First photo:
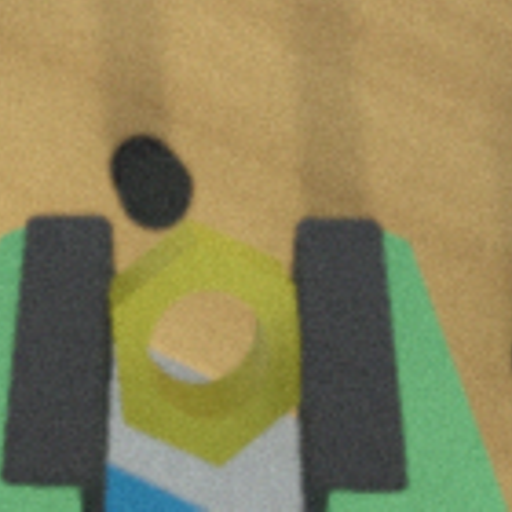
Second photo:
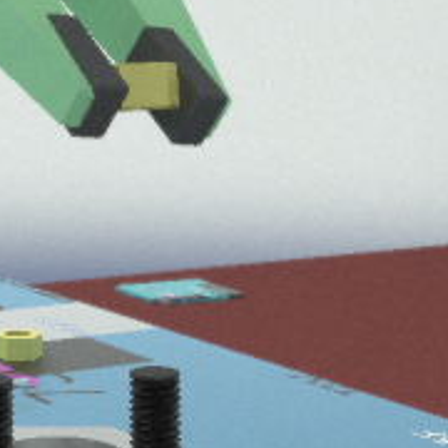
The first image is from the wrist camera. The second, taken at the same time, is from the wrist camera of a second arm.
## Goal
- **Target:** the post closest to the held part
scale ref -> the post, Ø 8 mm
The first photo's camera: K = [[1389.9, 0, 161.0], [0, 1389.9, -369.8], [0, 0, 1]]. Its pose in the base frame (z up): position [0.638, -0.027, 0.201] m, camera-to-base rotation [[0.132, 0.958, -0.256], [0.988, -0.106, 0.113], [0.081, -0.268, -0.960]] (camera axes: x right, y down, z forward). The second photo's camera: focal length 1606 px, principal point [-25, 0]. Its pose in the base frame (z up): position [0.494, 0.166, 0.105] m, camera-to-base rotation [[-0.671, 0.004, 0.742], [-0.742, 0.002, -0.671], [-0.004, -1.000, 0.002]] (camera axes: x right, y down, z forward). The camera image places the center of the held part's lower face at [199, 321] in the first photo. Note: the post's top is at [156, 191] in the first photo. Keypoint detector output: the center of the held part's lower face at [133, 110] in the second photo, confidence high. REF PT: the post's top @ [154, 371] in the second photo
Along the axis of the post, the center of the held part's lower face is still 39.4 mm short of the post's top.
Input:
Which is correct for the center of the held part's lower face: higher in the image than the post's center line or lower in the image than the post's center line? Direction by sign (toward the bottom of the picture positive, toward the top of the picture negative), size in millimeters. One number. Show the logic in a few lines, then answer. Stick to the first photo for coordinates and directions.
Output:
Leading end at [199, 321], post at [156, 191]
Gap along the axis ≈ 39.4 mm
Pushed straight on, it lands at [157, 239]
Its miss has a component of 48.4 px toward the bottom of the picture
Scale that way ≈ 10.57 px/mm
Offset = 48.4 / 10.57 = 4.6 mm
Answer: 4.6
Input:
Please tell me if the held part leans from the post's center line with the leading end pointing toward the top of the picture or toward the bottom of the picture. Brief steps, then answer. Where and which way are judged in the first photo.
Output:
Leading end at [199, 321]
10 mm back along its center line: [214, 371]
If it were straight, that would be at [215, 352]
The difference has a component of 19.5 px toward the bottom of the picture
At about 16.45 px/mm, that's 19.5 / 16.45 = 1.2 mm
Its rear end leans asin(1.2 / 10) = 7° that way, so its leading end points toward the top of the picture
Answer: Up
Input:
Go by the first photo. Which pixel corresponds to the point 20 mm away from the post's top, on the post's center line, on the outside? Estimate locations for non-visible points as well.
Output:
[174, 218]
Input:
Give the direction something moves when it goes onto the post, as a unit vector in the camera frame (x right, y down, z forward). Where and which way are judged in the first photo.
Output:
[-0.08, 0.27, 0.96]
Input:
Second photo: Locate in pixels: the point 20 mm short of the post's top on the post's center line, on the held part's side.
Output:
[154, 239]
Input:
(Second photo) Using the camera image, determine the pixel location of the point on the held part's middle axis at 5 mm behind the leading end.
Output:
[131, 77]
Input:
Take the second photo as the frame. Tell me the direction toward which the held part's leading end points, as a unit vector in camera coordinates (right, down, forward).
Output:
[0.07, 0.99, -0.10]
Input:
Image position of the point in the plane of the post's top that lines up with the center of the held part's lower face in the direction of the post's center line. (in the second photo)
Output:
[134, 365]
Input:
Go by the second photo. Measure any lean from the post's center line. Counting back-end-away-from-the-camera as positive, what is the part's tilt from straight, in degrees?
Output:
5 degrees
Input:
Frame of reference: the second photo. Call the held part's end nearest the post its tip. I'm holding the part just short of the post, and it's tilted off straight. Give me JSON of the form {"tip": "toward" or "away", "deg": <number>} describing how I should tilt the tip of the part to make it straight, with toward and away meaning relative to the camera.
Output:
{"tip": "away", "deg": 5}
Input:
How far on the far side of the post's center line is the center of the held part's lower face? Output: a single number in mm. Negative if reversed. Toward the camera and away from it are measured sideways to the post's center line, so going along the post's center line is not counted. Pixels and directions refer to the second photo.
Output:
3.4
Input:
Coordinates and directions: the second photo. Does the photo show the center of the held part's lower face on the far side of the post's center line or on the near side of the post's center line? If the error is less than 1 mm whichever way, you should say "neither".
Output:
Far side
